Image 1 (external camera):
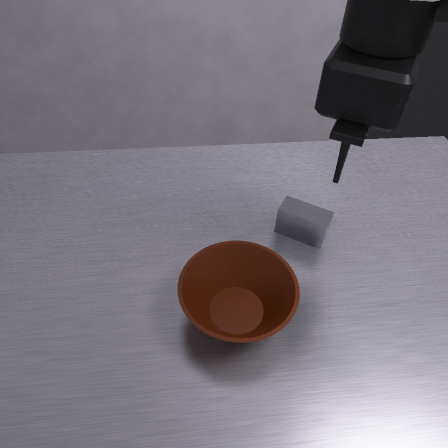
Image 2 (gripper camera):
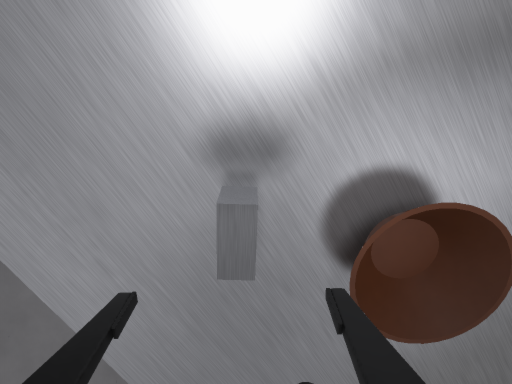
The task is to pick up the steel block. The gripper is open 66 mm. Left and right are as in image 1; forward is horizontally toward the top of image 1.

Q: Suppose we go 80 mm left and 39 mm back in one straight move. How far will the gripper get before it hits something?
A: All the way
